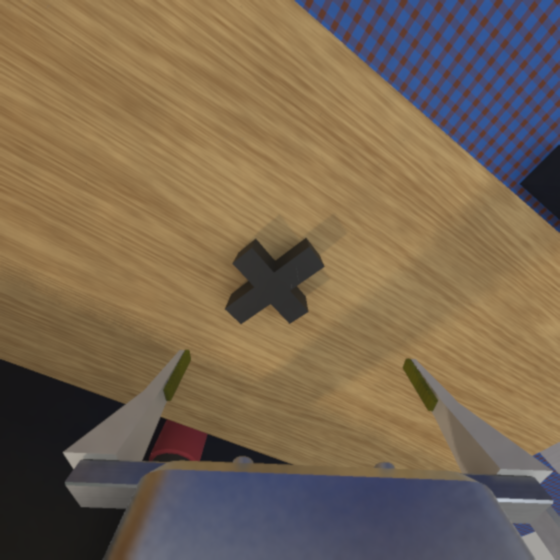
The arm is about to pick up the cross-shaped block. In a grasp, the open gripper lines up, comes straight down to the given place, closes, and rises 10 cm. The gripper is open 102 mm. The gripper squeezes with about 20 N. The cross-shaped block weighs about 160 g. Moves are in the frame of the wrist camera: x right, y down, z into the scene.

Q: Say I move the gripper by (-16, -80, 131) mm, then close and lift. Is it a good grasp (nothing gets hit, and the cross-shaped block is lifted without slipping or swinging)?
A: No
